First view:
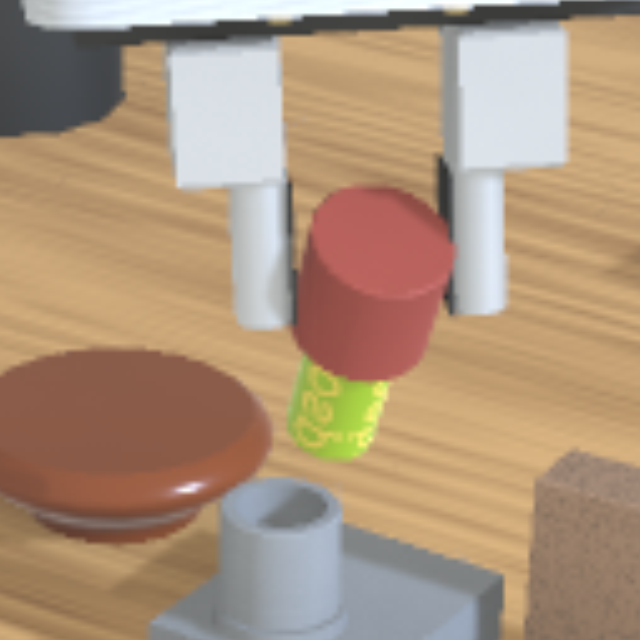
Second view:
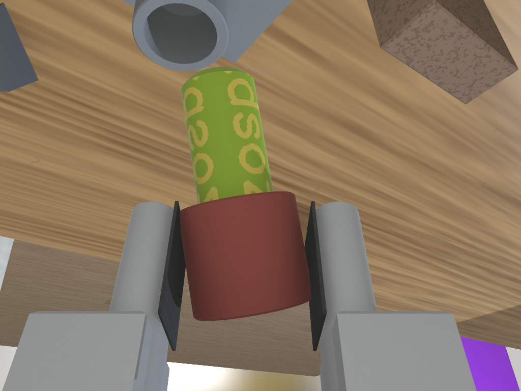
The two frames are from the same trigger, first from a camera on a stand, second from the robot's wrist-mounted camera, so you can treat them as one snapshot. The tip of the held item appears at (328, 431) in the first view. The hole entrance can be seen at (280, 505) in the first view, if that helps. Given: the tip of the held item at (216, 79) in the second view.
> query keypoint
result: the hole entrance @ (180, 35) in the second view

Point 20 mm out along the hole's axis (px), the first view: (282, 421)
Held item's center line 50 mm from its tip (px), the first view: (374, 271)
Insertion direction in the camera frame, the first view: [-0.02, 0.79, 0.61]
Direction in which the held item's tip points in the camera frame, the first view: [-0.19, 0.47, 0.86]
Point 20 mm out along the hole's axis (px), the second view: (177, 86)
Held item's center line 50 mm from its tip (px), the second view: (247, 269)
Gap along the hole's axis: 17.7 mm
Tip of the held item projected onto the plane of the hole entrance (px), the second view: (216, 35)
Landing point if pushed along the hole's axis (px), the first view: (326, 504)

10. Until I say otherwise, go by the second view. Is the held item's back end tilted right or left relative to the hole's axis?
Right

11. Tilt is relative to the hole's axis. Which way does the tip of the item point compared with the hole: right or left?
Left

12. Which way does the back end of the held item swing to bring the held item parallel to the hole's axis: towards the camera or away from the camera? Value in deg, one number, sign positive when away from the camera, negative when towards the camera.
-23
